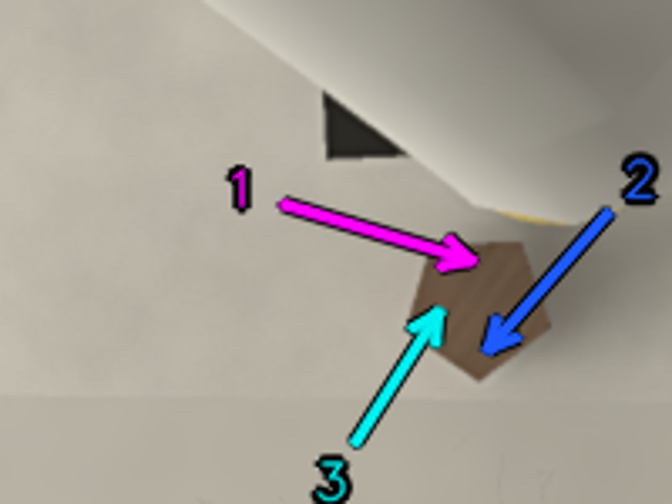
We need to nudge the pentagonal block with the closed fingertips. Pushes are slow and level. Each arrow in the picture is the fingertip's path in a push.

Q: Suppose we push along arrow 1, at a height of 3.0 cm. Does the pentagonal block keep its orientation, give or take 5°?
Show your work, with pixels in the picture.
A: The push goes from (284, 204) to (471, 260).
In the picture, it goes mostly right.
The center of mass is at (479, 304).
The push's line passes above the center of mass.
Pushing right, above the center of mass, turns it clockwise.
Answer: No
